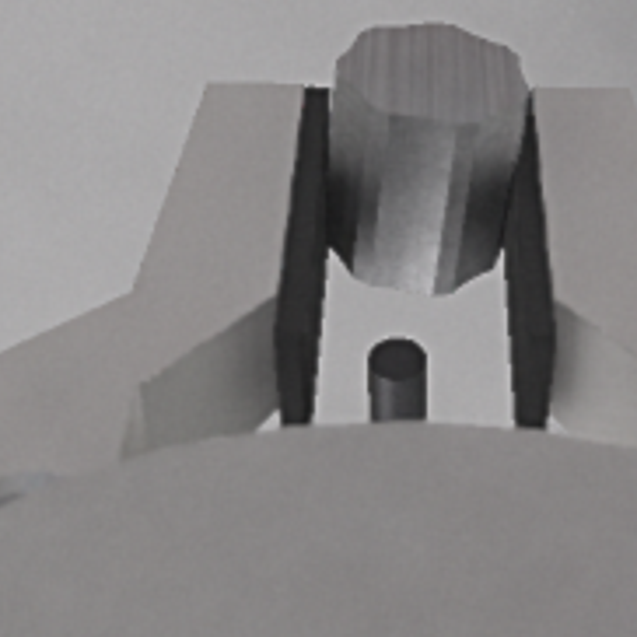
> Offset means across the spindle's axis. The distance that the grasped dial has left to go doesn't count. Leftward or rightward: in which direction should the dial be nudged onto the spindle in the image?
Leftward
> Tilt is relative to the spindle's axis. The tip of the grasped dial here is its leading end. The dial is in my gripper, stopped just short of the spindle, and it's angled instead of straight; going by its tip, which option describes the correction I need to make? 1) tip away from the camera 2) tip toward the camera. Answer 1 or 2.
1
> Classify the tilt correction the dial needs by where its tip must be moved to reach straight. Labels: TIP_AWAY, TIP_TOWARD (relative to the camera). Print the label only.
TIP_AWAY
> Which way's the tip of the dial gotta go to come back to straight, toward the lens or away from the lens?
Away
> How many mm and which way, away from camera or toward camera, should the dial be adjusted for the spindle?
2.7 mm toward the camera.
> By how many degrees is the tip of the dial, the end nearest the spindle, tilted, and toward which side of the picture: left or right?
6° to the left
